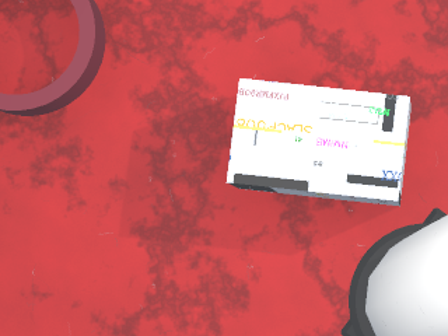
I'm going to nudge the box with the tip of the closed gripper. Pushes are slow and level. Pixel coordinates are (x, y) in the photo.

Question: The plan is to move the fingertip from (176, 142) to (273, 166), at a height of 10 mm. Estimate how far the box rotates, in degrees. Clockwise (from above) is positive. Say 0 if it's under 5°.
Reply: -11
